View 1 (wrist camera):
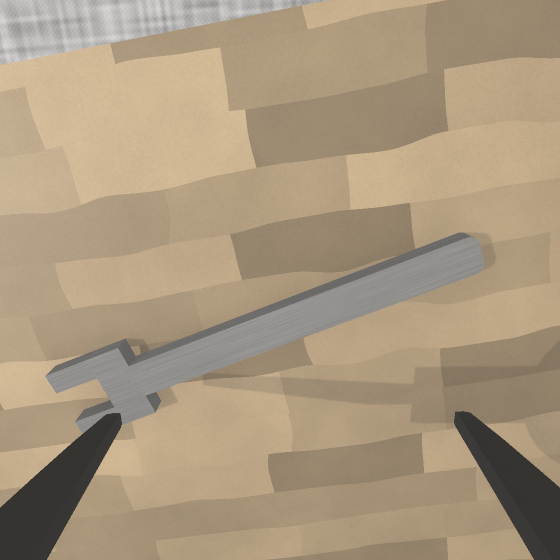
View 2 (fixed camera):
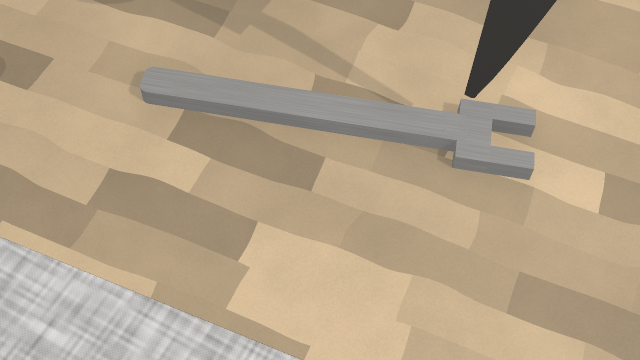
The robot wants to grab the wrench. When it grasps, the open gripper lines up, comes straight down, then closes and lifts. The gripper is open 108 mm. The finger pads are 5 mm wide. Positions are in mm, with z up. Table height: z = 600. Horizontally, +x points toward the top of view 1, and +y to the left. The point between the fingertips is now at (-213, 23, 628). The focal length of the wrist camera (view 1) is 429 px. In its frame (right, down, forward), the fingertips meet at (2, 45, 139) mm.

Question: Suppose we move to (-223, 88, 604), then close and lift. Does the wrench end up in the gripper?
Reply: Yes.
